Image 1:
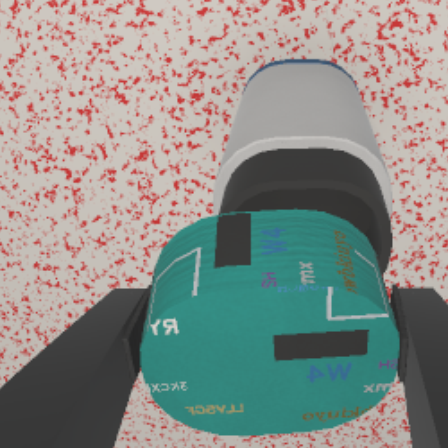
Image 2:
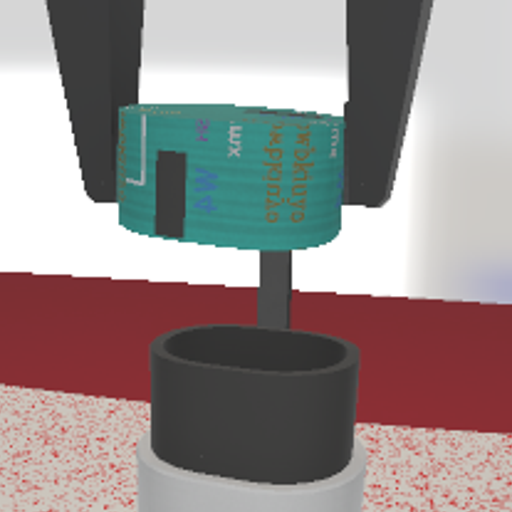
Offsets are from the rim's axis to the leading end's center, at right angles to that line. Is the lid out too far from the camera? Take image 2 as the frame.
Yes

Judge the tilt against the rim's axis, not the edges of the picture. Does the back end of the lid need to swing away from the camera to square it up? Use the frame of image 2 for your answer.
Yes

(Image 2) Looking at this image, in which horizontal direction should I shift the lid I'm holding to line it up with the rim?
To the right.

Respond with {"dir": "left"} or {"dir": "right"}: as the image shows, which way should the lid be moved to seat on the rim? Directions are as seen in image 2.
{"dir": "right"}

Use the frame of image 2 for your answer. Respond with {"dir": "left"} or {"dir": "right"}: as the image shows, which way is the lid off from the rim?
{"dir": "left"}
